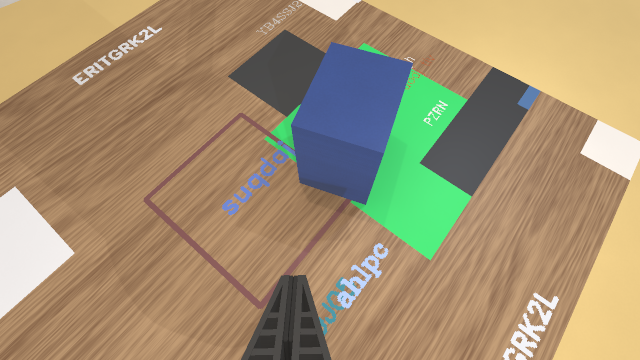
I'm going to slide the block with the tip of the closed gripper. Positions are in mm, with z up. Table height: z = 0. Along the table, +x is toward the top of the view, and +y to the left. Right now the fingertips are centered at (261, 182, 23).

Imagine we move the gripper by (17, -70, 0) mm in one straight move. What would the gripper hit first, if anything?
Nothing

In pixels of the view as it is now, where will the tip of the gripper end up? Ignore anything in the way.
(470, 246)

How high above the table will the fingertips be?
23 mm
